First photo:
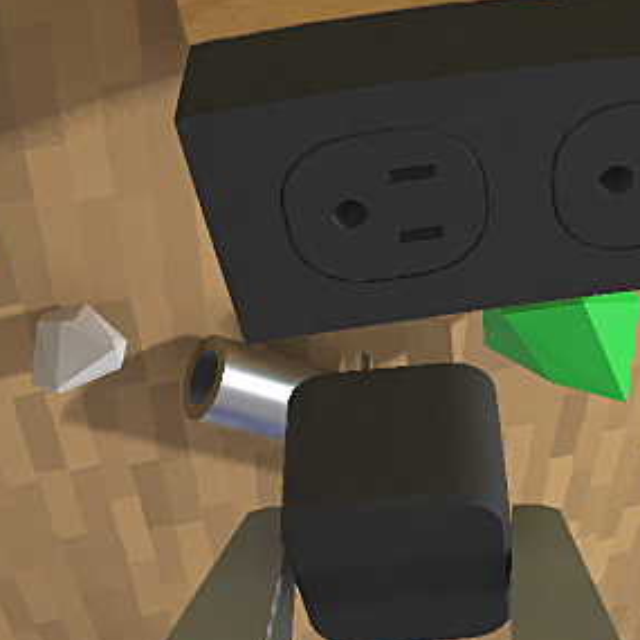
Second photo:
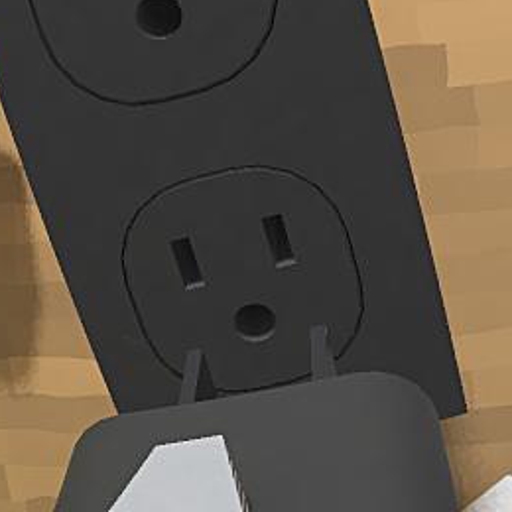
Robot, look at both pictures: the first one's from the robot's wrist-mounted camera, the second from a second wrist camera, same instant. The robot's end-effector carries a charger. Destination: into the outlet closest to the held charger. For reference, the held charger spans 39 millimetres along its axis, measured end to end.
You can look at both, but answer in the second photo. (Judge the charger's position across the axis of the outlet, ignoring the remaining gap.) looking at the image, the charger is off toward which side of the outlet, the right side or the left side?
the right side

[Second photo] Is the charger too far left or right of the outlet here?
right

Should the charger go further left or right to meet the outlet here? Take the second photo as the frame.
left

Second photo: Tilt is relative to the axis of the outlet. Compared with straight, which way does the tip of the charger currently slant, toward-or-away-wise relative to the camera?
Toward the camera

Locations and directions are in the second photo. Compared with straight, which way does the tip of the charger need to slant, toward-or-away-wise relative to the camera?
Away from the camera

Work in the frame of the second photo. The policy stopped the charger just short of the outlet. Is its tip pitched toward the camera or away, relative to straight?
Its tip is pitched toward the camera.

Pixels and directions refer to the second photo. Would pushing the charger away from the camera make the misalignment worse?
No

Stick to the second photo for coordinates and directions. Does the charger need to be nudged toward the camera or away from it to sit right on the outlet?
Away from it

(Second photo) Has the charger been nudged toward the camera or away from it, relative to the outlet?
Toward it

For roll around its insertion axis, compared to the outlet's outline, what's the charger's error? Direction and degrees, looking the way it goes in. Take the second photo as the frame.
Clockwise 2.0°

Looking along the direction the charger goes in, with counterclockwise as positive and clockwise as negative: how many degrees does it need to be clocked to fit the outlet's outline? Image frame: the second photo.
2.0°

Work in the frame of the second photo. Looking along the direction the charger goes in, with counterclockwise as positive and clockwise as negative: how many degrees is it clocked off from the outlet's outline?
-2.0°
